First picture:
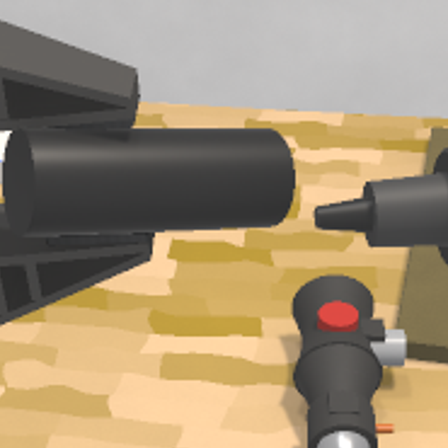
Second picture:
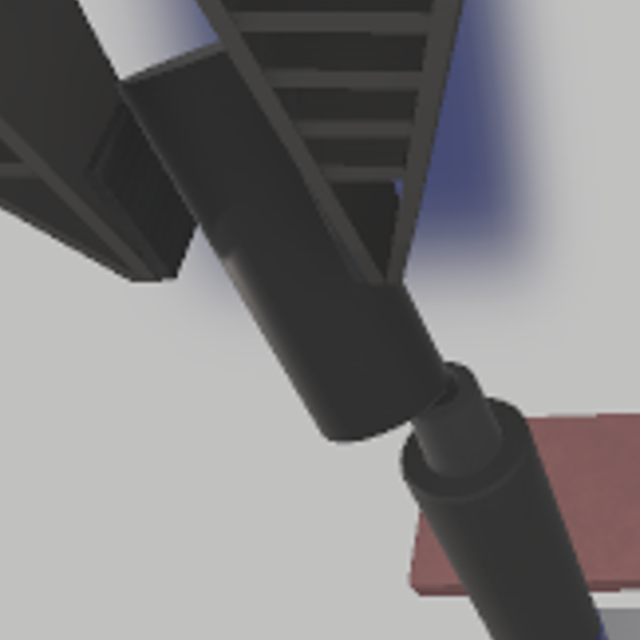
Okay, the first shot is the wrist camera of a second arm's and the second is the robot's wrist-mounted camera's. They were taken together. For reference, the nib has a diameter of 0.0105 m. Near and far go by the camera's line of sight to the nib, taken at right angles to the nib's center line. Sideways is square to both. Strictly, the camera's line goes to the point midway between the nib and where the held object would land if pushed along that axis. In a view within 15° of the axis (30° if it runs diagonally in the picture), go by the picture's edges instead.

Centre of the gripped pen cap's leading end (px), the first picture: [270, 177]
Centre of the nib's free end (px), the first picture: [316, 217]
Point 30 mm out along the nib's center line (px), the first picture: [100, 229]
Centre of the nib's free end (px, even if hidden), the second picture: [420, 349]
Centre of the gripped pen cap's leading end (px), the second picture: [386, 402]
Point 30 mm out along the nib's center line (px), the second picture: [326, 143]
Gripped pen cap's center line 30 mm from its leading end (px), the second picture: [247, 145]
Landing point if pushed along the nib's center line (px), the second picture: [400, 428]
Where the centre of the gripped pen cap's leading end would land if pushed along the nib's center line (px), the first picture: [301, 176]
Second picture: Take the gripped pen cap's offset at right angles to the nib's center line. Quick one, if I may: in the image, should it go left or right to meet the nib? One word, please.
right
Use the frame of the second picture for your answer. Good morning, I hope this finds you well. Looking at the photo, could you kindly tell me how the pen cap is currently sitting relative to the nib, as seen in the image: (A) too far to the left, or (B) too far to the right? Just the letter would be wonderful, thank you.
A
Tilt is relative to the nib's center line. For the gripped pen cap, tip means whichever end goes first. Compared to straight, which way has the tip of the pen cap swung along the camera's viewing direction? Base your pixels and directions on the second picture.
Toward the camera
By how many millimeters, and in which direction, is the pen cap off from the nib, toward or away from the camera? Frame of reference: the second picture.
10.4 mm toward the camera
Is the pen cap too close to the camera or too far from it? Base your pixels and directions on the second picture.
Too close
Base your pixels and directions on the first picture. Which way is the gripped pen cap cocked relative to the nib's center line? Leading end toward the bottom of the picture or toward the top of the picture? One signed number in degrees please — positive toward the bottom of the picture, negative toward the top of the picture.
1
